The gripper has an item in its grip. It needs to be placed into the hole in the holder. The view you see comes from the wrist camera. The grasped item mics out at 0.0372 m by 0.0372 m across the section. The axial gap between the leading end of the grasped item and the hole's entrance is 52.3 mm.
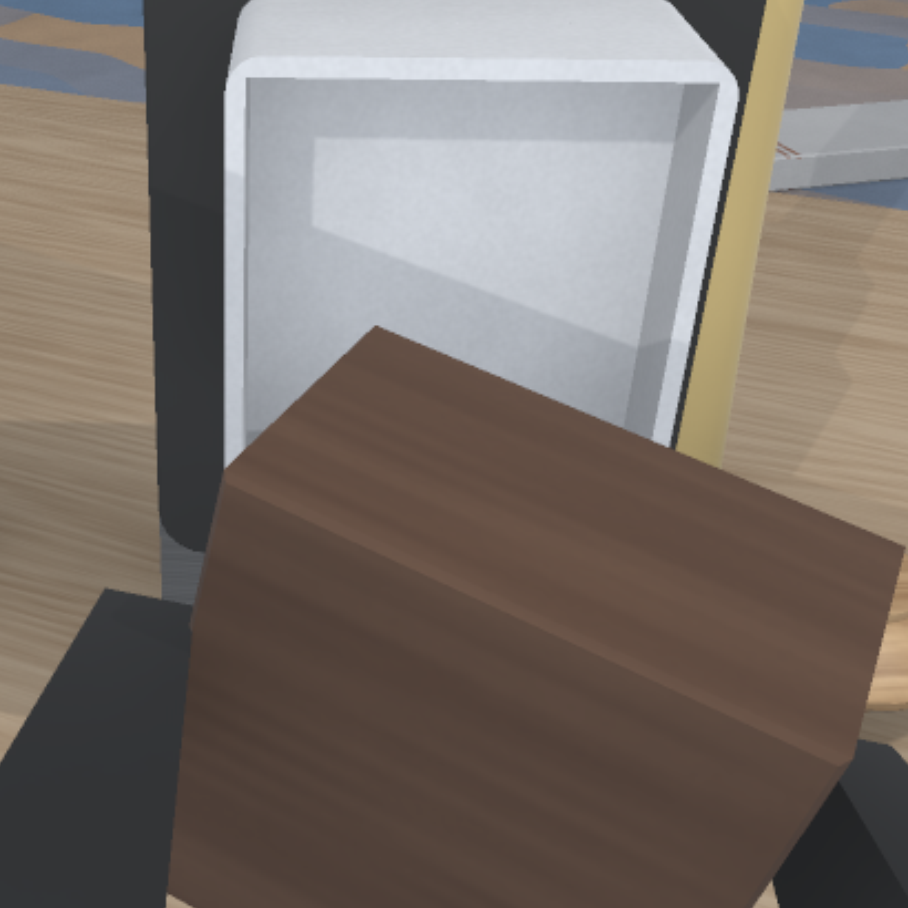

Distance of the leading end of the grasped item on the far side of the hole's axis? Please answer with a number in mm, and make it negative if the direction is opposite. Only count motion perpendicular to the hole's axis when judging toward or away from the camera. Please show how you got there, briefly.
Leading end at (539, 633), hole at (459, 301)
Gap along the axis ≈ 52.3 mm
Pushed straight in, it lands at (476, 339)
Its miss has a component of 40.8 px farther from the camera
Scale that way ≈ 8.91 px/mm
Offset = 40.8 / 8.91 = 4.6 mm
So: 4.6
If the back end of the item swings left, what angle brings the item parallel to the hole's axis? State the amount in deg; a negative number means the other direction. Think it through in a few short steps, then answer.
Leading end at (539, 633)
20 mm back along its center line: (445, 795)
If it were straight, that would be at (579, 818)
The difference has a component of 126.3 px left
At about 15.87 px/mm, that's 126.3 / 15.87 = 8.0 mm
Its back end leans asin(8.0 / 20) = 24° that way, so its leading end points right
So: -24
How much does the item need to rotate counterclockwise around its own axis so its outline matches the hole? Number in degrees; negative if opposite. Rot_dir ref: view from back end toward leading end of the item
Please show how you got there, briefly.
Across its leading end, its midline runs from (324, 533) to (774, 742)
Matched to the hole, that would run from (317, 572) to (791, 703)
So it's rolled about 12° clockwise
So: 12
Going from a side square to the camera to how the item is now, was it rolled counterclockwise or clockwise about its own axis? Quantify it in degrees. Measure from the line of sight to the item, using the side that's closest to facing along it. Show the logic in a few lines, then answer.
Across its leading end, its midline runs from (324, 533) to (774, 742)
Square to the camera, that would run from (329, 517) to (763, 758)
So it's rolled about 5° counterclockwise
So: Counterclockwise, 5°
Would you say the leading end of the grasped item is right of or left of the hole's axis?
Right
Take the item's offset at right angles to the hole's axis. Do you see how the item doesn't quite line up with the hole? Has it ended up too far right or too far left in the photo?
It's ended up too far right.
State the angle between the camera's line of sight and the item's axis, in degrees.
37°
